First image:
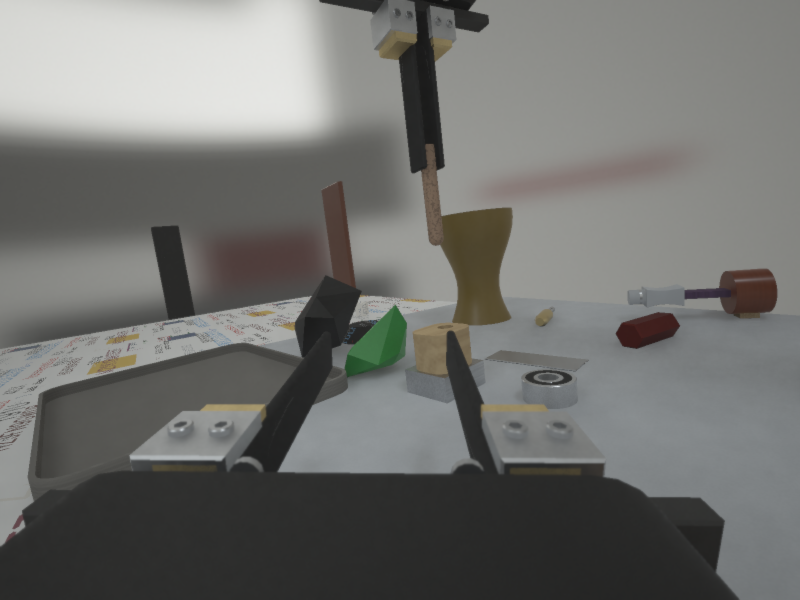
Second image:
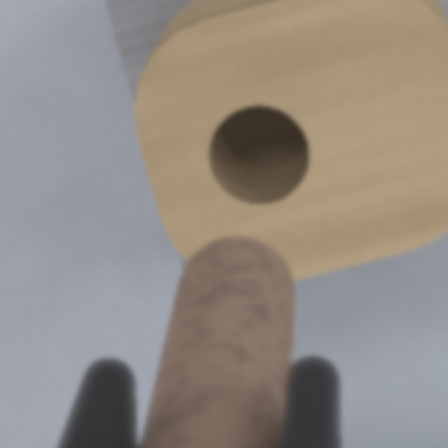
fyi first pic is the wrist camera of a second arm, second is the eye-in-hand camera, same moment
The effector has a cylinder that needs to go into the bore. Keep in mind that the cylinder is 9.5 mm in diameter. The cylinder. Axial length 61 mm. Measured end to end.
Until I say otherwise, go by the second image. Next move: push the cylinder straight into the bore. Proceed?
Yes. It's lined up and straight, so push it straight in.
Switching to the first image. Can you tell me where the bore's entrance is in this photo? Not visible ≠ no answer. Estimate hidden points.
(445,326)
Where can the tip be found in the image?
(436,245)
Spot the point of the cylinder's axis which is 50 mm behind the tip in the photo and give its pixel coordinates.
(428,164)
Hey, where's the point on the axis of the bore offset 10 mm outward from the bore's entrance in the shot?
(443,311)
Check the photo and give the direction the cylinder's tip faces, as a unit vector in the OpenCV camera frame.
[0.12, 0.98, 0.13]
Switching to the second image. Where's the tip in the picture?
(238,280)
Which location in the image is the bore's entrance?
(259,155)
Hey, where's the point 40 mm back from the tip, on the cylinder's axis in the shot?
(217,429)
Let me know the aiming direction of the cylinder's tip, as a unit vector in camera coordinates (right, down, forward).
[0.04, -0.20, 0.98]
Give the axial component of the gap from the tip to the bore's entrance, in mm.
52.7 mm
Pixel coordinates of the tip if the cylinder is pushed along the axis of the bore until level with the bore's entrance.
(259,156)
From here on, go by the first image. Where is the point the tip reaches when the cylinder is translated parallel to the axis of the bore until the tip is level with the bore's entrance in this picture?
(445,326)
